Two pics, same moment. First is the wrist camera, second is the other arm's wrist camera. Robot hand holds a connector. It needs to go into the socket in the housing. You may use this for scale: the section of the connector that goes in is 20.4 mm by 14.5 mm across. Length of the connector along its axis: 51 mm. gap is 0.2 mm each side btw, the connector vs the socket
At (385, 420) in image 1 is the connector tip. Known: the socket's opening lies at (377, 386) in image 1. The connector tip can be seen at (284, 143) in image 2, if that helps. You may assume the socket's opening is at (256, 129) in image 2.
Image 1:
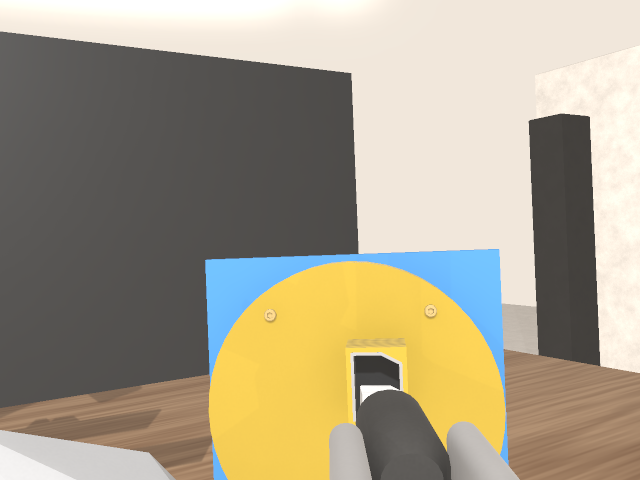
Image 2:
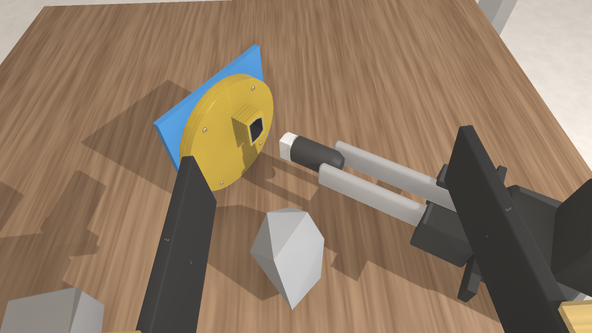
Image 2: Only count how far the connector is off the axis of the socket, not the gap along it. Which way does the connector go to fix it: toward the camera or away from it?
Toward the camera, 4.0 mm.
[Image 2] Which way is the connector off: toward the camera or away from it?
Away from the camera, 4.0 mm.
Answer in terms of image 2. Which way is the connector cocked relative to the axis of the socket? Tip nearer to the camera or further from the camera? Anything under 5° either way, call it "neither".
neither
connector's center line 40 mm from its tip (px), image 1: (404, 473)
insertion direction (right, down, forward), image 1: [0.11, 0.00, 0.99]
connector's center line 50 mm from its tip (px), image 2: (339, 166)
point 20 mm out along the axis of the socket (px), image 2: (275, 139)
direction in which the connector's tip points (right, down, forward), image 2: [-0.87, -0.38, 0.31]
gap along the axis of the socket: 26.5 mm
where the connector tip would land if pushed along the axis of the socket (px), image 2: (258, 130)
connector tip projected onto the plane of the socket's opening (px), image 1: (384, 396)
